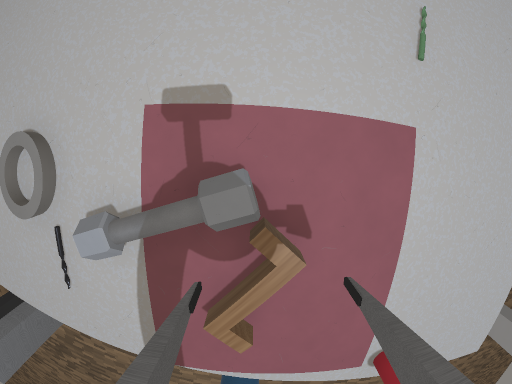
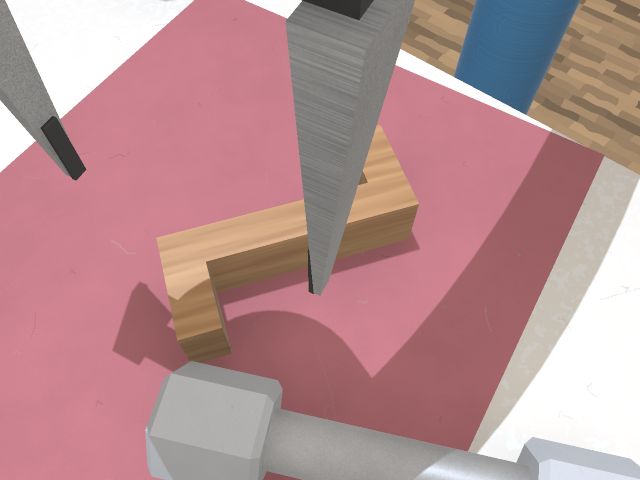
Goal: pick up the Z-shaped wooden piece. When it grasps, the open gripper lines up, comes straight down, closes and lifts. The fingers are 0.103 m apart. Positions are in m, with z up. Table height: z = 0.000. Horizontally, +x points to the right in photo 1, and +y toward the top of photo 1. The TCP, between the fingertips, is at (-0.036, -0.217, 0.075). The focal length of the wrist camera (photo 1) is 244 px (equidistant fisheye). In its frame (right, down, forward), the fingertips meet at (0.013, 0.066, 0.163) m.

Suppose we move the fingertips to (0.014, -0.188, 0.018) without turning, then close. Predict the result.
A finger hits the Z-shaped wooden piece on the way in.

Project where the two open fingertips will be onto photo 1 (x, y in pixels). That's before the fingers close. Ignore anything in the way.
(267, 224) and (373, 220)

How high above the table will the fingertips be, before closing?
0.018 m

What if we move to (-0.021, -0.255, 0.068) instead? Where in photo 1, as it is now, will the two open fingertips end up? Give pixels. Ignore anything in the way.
(226, 320) and (351, 313)

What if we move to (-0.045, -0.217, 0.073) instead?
(190, 282) and (330, 279)

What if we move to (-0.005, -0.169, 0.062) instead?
(244, 216) and (380, 211)

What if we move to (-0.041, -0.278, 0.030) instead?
(211, 314) and (315, 311)

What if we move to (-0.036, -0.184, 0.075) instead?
(197, 242) and (348, 238)

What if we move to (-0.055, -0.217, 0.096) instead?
(167, 299) and (326, 298)

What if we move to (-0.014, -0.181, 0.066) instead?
(232, 234) and (372, 229)

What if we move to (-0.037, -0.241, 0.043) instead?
(210, 290) and (327, 286)
